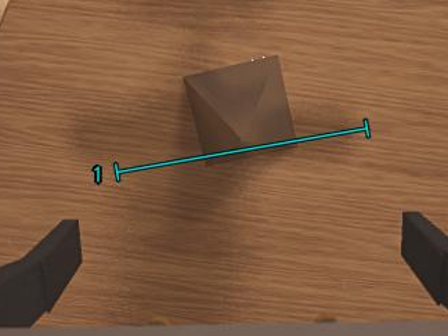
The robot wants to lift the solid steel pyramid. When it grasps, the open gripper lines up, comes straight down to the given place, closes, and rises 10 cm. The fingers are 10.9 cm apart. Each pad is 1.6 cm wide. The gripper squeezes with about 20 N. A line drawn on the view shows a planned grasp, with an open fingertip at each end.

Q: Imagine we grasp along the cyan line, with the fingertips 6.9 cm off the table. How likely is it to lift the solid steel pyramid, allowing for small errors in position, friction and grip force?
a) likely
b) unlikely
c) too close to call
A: b
